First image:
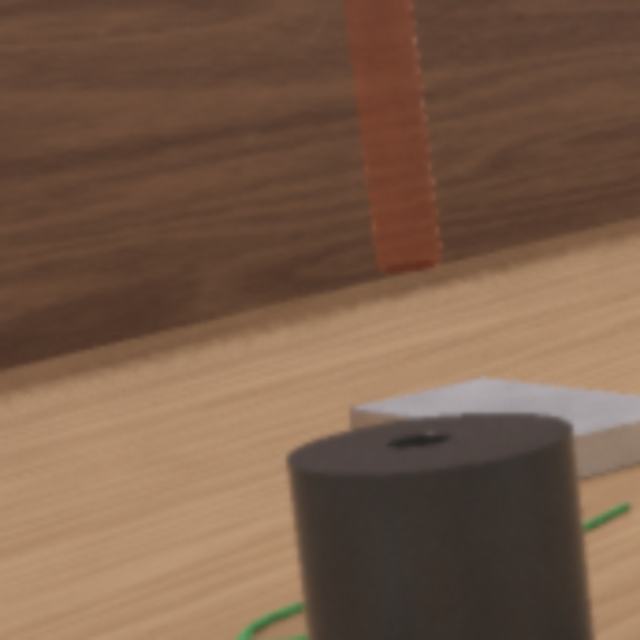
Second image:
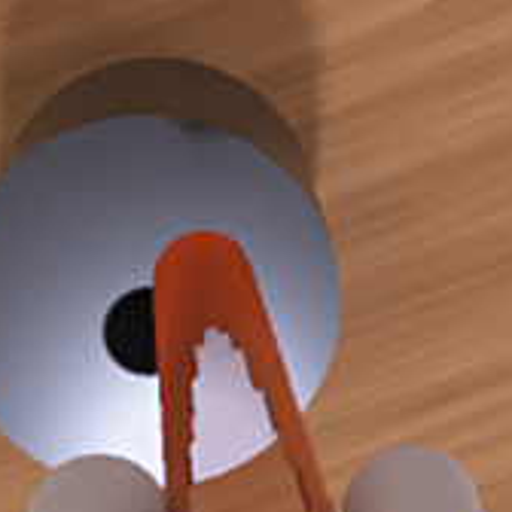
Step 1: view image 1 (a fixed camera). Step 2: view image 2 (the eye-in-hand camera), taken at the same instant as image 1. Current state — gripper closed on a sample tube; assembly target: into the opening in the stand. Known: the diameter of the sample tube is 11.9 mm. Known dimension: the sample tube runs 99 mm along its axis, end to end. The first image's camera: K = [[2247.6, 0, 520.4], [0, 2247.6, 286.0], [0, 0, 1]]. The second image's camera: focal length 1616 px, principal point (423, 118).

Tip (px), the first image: (410, 267)
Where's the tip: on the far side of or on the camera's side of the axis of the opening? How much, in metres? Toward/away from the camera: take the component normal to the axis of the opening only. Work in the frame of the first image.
0.020 m to the camera's side
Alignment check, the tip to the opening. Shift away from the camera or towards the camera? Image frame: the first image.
Away
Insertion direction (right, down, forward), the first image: [0.10, 0.99, 0.12]
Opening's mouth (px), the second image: (150, 331)
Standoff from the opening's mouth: 0.036 m
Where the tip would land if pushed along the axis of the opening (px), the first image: (431, 457)
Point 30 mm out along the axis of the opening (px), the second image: (142, 405)
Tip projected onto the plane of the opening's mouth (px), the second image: (202, 208)
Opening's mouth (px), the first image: (418, 440)
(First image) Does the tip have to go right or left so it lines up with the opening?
Left
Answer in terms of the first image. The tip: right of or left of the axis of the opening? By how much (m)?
0.002 m right
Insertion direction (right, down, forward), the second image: [-0.13, -0.18, 0.97]
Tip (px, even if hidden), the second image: (202, 277)
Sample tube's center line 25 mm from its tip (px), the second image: (212, 328)
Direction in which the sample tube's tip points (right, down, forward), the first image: [0.11, 0.98, 0.19]
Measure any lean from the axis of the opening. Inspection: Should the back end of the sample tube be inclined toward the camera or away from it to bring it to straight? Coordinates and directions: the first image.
The back end should be inclined 4° away from the camera.
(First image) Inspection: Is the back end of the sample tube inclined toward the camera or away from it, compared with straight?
The back end is inclined 4° toward the camera.
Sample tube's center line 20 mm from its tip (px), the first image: (397, 159)
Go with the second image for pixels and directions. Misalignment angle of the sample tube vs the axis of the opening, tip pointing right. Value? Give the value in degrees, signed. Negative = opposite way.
-2
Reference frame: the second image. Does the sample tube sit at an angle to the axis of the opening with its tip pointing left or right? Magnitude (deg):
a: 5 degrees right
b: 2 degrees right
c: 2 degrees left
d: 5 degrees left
c
